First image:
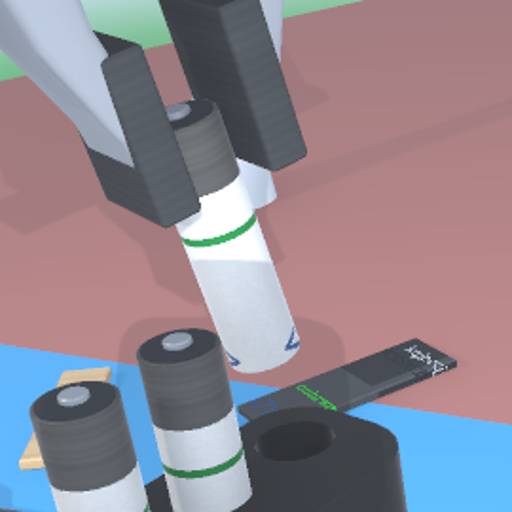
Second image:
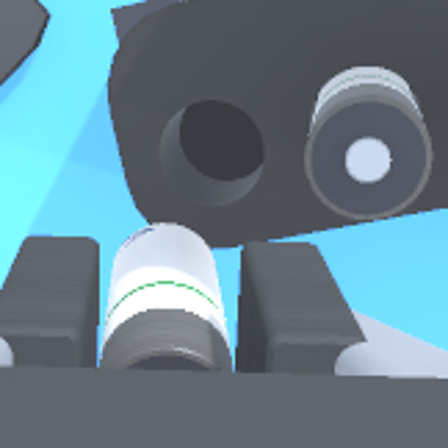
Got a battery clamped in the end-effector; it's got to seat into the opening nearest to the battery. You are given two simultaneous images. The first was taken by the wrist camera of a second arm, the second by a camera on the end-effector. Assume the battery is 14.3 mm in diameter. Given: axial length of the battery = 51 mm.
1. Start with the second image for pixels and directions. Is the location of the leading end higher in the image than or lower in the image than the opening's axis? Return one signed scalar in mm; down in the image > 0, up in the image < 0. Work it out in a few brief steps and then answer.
Leading end at x=164, y=273, opening at x=211, y=154
Gap along the axis ≈ 12.0 mm
Pushed straight in, it lands at x=177, y=251
Its miss has a component of 98.6 px down in the image
Scale that way ≈ 6.78 px/mm
Offset = 98.6 / 6.78 = 14.5 mm
=> 14.5
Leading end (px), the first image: x=265, y=353
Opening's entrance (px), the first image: x=294, y=440
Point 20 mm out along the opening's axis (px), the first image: x=278, y=346
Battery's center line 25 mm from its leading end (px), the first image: x=224, y=241
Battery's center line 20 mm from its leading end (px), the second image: x=165, y=319
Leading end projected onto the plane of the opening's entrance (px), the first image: x=275, y=407
